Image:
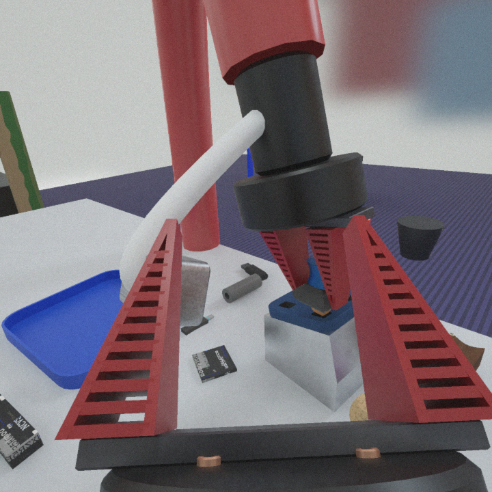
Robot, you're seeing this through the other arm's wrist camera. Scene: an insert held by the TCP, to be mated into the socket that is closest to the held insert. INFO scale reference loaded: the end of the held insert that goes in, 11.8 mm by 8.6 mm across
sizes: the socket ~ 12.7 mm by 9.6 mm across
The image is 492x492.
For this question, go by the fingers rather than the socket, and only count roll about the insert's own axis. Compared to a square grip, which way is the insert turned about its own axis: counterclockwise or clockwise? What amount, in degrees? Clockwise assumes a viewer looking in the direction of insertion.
Can't tell exactly from this view: probably between 14.0° clockwise and 14.0° counterclockwise. A closer look or another angle would help.

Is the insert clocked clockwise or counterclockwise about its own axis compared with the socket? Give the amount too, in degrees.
Unclear from this view: somewhere between 20.0° clockwise and 9.0° counterclockwise. I'd look again from closer, or from another side.

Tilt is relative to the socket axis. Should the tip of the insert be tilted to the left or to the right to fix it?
The tip should be tilted to the right.

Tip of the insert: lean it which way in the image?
Right

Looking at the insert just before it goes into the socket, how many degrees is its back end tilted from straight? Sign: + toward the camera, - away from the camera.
+6.2°

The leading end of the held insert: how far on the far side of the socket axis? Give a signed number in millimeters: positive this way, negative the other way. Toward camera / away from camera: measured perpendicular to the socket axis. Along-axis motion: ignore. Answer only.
0.0

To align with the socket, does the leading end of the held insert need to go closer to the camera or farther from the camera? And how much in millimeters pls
0.0 mm

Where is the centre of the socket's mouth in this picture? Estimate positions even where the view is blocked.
(321, 313)

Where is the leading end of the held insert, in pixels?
(320, 311)

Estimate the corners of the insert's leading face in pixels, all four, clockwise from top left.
(312, 310), (319, 307), (329, 312), (322, 315)

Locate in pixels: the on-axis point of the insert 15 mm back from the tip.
(320, 292)

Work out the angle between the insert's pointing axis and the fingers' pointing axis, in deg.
9.7

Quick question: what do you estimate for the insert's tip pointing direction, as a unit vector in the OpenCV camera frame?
[0.10, 0.94, 0.33]

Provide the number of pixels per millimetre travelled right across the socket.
1.4

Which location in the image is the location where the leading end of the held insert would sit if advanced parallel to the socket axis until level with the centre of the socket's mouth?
(321, 313)

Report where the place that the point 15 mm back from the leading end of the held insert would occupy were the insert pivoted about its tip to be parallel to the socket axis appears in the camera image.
(317, 292)

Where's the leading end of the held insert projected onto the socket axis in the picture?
(320, 311)
